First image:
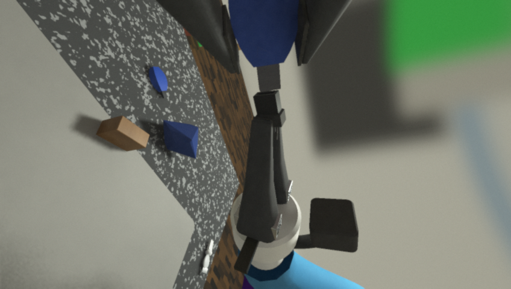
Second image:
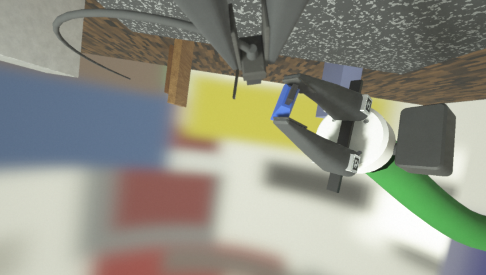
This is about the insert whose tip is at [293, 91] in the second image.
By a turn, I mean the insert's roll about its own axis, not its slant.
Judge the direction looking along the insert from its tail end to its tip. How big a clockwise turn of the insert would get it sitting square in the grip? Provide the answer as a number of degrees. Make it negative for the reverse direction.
7

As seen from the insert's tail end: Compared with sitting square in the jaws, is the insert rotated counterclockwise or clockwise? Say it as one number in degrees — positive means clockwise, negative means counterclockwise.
-7

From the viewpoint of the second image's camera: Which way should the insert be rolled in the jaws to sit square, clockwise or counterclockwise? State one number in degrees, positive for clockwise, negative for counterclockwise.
-7
